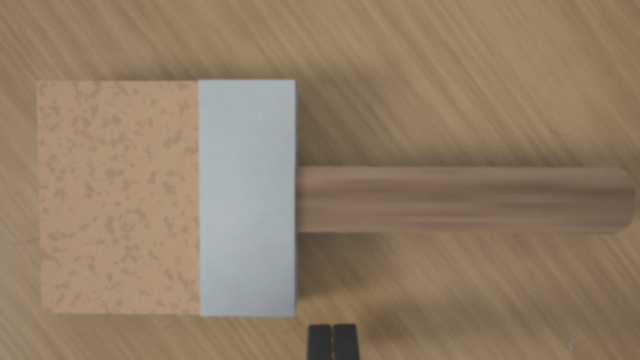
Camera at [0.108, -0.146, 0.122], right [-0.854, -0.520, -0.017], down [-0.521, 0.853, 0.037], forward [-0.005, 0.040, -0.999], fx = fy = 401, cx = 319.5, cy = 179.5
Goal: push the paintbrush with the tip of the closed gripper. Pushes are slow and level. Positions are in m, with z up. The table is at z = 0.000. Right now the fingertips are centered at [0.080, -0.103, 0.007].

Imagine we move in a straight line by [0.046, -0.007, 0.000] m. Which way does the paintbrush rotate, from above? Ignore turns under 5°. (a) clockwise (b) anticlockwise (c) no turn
a

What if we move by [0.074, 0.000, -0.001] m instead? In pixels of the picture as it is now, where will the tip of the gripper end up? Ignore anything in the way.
[113, 207]
